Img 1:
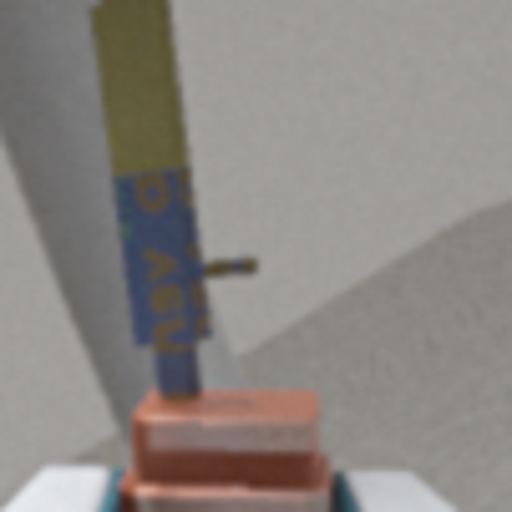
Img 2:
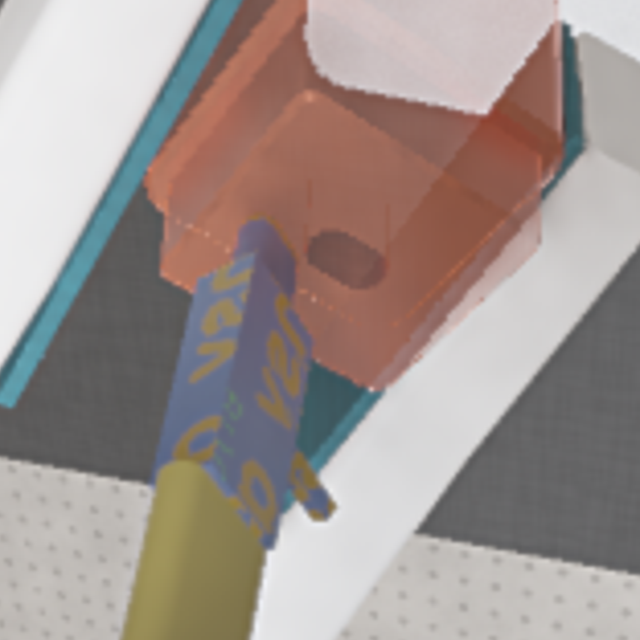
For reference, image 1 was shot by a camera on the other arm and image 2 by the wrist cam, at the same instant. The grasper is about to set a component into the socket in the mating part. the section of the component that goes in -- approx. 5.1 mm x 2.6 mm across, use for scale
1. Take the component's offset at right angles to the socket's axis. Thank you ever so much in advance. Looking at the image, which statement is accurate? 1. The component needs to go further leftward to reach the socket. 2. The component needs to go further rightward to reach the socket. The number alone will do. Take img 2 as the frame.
2

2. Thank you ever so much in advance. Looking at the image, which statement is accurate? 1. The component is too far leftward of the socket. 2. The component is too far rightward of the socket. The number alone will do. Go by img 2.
1

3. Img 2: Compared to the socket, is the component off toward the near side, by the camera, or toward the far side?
Toward the near side, 2 mm.

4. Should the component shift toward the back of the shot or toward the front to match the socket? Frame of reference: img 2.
Toward the back

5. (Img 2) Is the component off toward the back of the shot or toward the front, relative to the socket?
Toward the front

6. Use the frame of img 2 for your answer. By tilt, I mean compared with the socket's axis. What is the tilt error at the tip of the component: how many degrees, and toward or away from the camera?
6° away from the camera

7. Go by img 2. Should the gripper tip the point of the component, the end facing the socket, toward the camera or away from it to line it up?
Toward the camera

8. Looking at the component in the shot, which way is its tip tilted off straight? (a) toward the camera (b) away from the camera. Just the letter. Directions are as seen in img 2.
b

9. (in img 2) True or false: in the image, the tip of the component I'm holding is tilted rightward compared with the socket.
True

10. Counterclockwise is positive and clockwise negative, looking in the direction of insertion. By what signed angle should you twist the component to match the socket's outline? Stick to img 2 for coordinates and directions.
+23°
